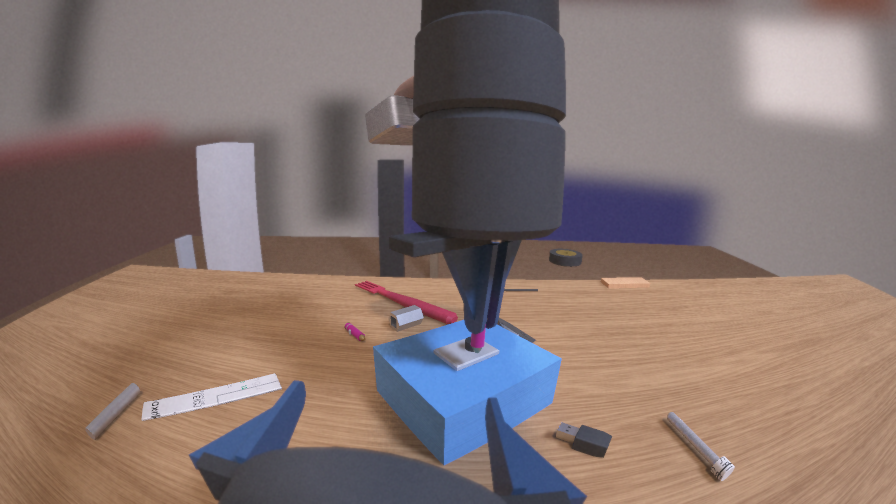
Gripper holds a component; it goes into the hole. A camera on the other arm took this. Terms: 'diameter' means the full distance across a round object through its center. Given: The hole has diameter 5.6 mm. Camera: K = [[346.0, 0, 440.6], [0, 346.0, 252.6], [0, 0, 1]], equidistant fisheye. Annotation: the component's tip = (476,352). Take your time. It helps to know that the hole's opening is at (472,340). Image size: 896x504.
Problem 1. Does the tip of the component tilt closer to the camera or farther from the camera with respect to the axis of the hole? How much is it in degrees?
Hard to tell from this view: somewhere between 9.0° closer and 20.0° farther. I'd look again from closer, or from another side.
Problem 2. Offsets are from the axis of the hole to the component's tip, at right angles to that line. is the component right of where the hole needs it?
yes
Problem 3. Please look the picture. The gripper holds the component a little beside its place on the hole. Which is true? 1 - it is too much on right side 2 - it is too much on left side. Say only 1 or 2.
1
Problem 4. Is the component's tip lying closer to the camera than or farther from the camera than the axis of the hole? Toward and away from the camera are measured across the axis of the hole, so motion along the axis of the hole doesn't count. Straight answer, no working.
closer
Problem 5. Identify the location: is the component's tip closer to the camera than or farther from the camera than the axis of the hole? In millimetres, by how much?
closer, 22 mm
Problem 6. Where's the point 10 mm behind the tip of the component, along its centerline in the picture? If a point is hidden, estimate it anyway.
(478,336)
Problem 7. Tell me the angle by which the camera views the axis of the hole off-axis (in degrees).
60.6°
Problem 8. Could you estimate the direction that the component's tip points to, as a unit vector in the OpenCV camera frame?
[-0.02, 0.97, 0.23]
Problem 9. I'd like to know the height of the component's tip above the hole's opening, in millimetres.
5 mm
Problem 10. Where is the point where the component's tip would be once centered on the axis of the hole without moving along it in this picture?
(473,332)
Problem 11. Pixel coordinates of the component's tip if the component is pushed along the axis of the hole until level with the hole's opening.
(476,359)
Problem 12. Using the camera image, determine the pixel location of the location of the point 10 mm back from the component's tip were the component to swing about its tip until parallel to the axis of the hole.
(478,336)
